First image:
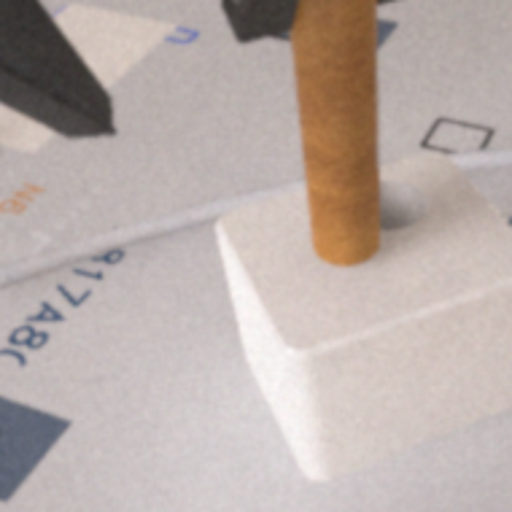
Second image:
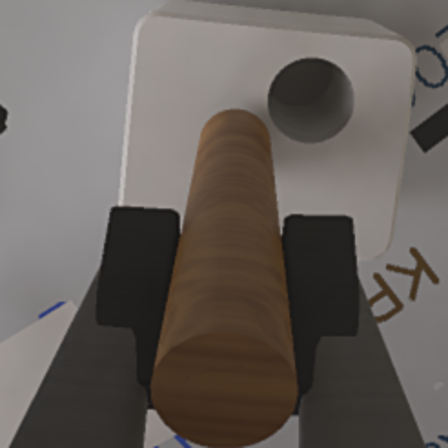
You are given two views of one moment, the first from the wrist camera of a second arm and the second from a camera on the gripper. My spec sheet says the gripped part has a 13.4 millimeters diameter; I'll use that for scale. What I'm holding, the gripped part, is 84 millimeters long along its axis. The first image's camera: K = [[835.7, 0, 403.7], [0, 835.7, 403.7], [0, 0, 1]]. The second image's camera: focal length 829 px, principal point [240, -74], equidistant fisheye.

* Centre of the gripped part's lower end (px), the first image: [346, 242]
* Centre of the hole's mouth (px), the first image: [388, 204]
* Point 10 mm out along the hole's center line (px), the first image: [387, 163]
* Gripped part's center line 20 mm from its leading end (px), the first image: [341, 158]
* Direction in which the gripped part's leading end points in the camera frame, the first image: [-0.01, 0.59, 0.81]
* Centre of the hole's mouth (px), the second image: [311, 100]
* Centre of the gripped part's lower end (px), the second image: [234, 143]
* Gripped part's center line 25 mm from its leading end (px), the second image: [233, 186]
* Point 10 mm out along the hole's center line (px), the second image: [315, 110]
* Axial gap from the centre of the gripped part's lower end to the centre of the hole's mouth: 2 mm
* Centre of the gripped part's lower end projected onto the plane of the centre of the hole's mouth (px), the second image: [235, 141]
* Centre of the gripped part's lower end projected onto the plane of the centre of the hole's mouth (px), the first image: [347, 249]

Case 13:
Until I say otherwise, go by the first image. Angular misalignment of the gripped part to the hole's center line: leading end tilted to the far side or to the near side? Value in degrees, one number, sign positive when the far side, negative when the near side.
+2.9

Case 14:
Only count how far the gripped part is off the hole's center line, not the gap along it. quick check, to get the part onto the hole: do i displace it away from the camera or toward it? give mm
away from the camera, 14 mm

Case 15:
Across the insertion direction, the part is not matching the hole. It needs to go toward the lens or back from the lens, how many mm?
Back from the lens, 14 mm.

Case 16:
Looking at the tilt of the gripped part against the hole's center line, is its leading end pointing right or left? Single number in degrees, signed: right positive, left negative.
-1.3

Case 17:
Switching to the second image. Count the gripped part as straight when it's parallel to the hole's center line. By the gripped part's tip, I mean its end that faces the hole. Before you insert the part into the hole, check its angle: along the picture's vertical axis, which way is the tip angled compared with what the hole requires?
Up

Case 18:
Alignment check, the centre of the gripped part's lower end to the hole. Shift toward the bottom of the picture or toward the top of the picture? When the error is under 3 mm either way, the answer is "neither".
Up

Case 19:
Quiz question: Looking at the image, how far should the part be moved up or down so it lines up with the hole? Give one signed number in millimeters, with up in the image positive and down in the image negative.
+8 mm
